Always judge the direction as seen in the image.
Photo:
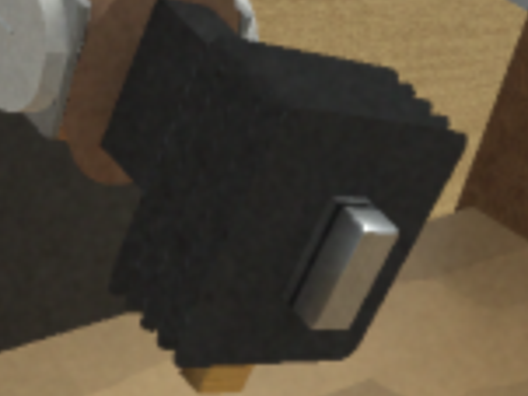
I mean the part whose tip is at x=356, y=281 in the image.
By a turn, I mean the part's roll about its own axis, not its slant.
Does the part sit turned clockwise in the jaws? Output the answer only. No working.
yes
